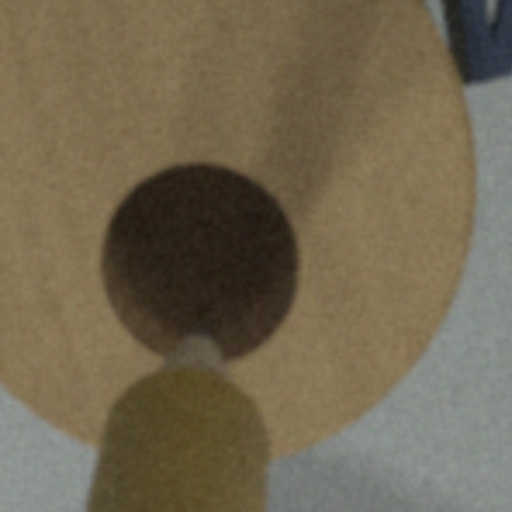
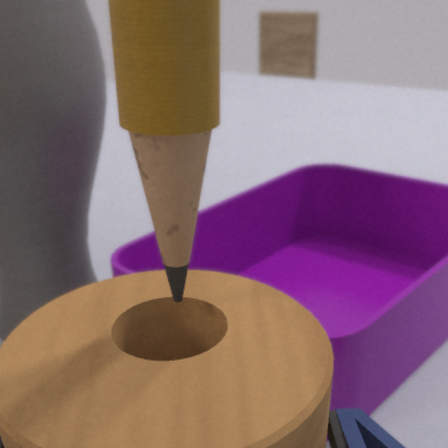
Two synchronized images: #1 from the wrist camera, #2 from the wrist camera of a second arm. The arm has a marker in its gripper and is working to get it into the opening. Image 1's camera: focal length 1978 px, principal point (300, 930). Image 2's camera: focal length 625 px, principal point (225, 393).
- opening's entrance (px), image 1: (200, 267)
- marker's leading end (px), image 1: (201, 331)
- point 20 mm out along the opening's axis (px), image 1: (195, 326)
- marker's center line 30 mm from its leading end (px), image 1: (184, 453)
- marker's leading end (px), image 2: (177, 300)
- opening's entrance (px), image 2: (169, 326)
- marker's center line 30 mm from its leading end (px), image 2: (169, 114)
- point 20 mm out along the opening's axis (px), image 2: (157, 212)
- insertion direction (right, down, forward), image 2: [0.03, 0.78, 0.63]
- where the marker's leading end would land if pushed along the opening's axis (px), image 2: (178, 308)
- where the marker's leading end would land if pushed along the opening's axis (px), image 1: (201, 326)

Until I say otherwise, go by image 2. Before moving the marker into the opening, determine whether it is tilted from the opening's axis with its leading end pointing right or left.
left

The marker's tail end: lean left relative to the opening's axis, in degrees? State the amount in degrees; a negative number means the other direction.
-2

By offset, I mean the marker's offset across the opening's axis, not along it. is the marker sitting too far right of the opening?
yes

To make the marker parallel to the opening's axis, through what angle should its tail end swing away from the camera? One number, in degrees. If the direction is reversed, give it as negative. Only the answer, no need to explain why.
-3

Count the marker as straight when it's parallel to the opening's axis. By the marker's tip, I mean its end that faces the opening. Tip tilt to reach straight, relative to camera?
3° away from the camera.

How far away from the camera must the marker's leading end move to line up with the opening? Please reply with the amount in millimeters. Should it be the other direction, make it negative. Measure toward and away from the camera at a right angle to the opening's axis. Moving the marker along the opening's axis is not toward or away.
-5.5

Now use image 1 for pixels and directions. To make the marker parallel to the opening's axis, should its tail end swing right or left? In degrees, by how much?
right, 1°
